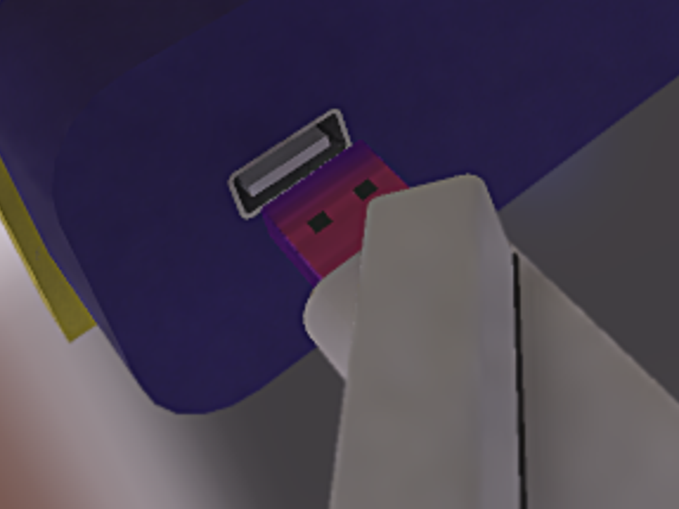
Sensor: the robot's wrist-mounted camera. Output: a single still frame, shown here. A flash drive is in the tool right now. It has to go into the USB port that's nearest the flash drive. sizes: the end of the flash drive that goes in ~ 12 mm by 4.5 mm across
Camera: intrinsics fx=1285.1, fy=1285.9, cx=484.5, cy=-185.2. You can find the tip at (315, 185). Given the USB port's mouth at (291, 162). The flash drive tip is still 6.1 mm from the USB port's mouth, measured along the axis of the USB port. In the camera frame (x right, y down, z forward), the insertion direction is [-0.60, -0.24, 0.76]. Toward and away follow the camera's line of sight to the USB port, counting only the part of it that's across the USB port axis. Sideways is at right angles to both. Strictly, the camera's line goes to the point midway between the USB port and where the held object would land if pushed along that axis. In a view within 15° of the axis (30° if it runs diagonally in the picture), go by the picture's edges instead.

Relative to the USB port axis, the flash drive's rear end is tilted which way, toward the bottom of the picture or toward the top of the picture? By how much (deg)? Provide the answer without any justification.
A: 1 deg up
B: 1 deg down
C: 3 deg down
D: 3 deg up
C
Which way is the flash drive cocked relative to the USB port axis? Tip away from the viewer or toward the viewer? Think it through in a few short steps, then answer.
If it were straight, the flash drive would be seen about 43° from end-on
It's seen about 52° from end-on
Its rear end leans 52 - 43 = 9° away from the viewer, so its tip points toward the viewer
So: Toward
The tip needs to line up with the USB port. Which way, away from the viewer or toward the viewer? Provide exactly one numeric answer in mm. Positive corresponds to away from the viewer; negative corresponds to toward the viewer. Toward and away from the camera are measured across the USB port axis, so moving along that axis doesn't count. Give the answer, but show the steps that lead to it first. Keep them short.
Tip at (315, 185), USB port at (291, 162)
Gap along the axis ≈ 6.1 mm
Pushed straight in, it lands at (285, 158)
Its miss has a component of 7.3 px toward the viewer
Scale that way ≈ 7.37 px/mm
Offset = 7.3 / 7.37 = 1.0 mm
So: 1.0
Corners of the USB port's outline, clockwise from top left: (231, 178), (335, 111), (347, 147), (246, 215)
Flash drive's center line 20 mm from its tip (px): (436, 317)
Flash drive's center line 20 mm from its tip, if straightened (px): (430, 291)
